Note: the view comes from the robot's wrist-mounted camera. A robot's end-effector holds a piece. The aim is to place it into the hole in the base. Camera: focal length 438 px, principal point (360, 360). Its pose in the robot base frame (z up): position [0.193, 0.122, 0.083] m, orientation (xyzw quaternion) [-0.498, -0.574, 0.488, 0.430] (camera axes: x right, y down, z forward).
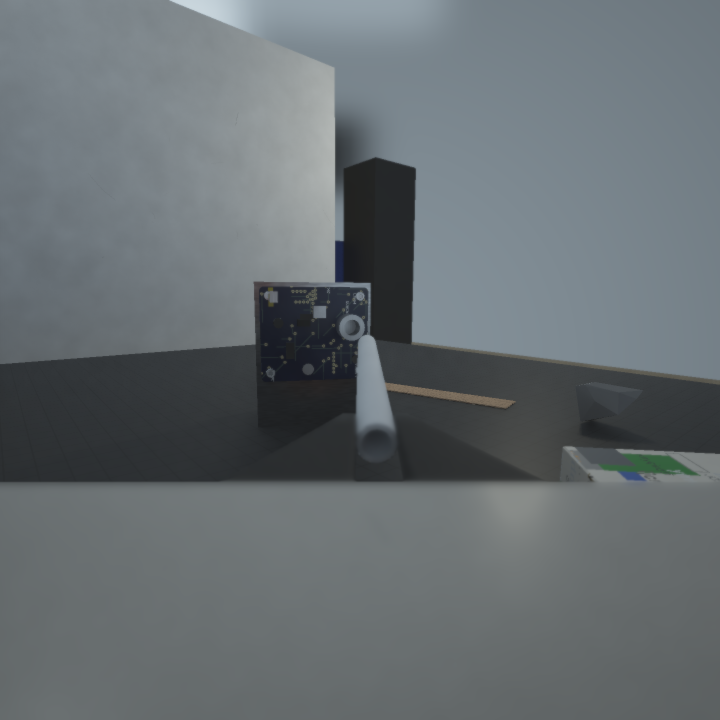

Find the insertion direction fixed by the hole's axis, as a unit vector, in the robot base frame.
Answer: [-0.94, -0.35, 0.00]

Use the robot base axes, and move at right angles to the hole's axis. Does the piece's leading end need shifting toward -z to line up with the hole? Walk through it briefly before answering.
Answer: Move to the right ≈ -0.4 mm, along [-0.35, 0.93, 0.01]
Move toward the bottom of the picture ≈ -5.5 mm, along [0.00, 0.01, -1.00]
z: -0.4 × 0.01 + -5.5 × -1.0 = 5.5 mm
=> no

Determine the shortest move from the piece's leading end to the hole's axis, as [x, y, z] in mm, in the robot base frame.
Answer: [0.2, -0.4, 5.5]

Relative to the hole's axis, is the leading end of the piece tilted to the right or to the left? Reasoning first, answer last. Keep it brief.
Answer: Leading end at (366, 343)
50 mm back along its center line: (368, 363)
If it were straight, that would be at (396, 358)
The difference has a component of 26.9 px to the left
At about 2.4 px/mm, that's 26.9 / 2.4 = 11.2 mm
Its tail end leans asin(11.2 / 50) = 13° that way, so its leading end points to the right
=> right

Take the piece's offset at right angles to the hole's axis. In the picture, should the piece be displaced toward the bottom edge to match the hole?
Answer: No

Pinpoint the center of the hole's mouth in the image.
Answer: (352, 327)

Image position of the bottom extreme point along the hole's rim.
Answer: (352, 335)

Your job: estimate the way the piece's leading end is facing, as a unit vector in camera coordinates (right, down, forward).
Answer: [0.00, -0.19, 0.98]

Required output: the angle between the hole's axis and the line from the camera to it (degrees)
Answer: 13 degrees

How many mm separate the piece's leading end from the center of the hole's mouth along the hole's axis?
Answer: Hard to tell when looking along the axis: roughly 17 to 44 mm. A look from the side would settle it.

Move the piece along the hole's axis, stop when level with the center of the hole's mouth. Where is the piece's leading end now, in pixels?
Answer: (352, 337)
